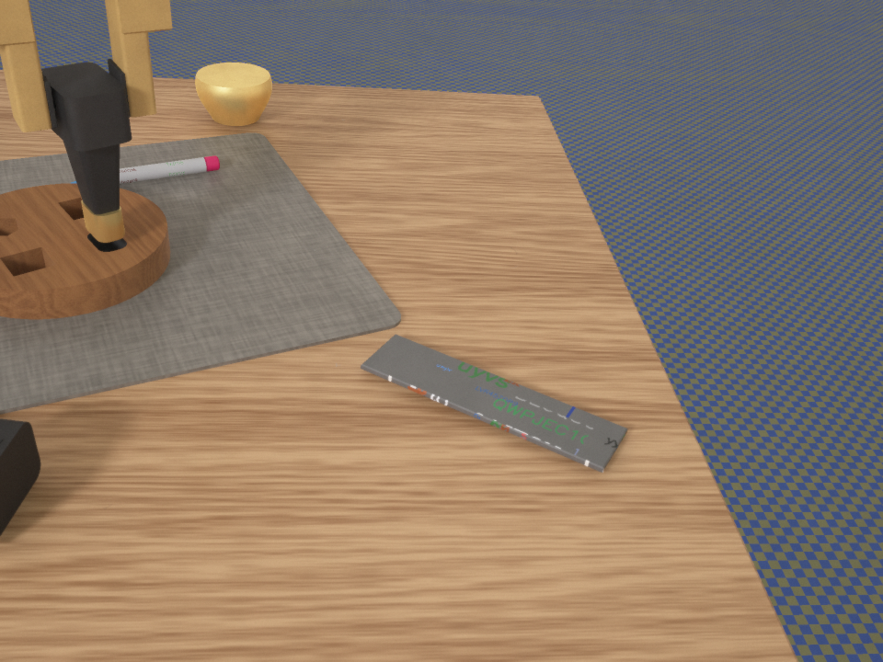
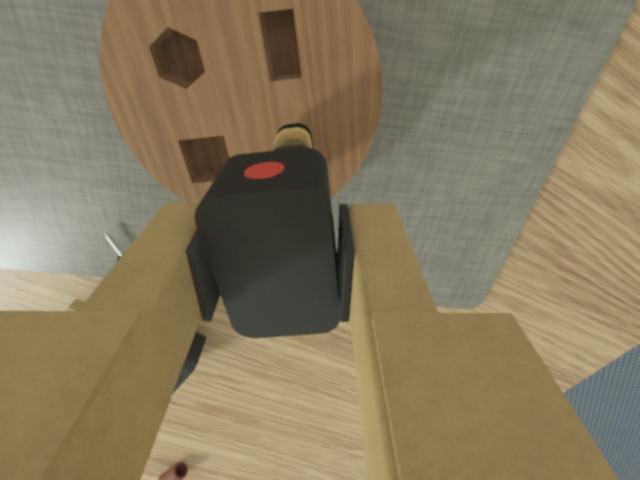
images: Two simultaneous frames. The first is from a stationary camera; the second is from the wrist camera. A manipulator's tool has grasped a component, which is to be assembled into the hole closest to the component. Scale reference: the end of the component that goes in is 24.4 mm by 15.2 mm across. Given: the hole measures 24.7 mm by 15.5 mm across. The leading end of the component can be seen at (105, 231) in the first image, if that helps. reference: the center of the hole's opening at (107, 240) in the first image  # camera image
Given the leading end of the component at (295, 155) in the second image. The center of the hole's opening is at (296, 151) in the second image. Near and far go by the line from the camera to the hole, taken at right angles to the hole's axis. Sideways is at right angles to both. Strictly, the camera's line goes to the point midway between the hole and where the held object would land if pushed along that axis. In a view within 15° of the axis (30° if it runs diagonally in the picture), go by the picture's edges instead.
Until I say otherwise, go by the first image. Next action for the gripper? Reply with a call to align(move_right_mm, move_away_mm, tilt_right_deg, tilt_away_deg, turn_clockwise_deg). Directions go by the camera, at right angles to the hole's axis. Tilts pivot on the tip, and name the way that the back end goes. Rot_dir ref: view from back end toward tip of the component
align(0.0, 0.0, 0, 0, 0)
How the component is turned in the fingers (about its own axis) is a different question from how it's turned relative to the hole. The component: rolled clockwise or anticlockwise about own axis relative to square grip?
Anticlockwise
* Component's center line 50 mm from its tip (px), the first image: (91, 144)
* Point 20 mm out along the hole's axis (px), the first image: (101, 207)
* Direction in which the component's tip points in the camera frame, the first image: [-0.08, 0.81, 0.58]
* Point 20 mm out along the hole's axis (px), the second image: (293, 167)
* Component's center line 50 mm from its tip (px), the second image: (286, 208)
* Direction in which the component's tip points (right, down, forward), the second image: [0.00, -0.55, 0.84]
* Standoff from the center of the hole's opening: 5.3 mm
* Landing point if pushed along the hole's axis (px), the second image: (296, 151)
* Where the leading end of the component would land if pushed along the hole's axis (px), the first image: (107, 240)
